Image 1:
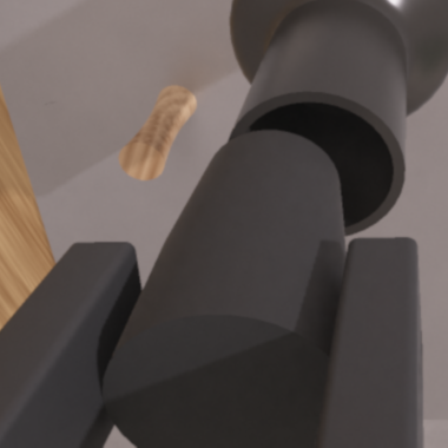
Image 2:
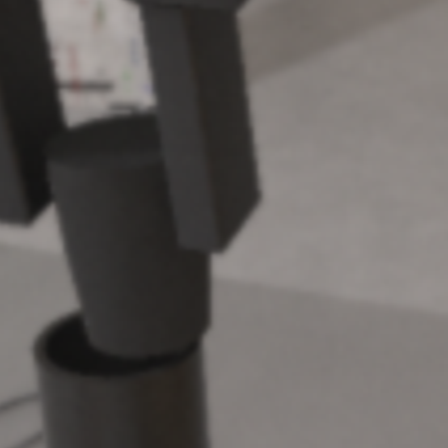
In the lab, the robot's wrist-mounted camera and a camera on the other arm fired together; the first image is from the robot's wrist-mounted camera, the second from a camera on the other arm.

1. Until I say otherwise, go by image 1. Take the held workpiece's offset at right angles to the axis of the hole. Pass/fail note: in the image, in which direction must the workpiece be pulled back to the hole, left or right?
Right
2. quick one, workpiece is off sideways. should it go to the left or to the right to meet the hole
to the right
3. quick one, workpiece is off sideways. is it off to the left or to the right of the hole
to the left
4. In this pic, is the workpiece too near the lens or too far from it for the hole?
Too far
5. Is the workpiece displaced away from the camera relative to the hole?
Yes
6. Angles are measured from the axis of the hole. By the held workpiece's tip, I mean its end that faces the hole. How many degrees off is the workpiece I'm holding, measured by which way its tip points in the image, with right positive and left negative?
-3°
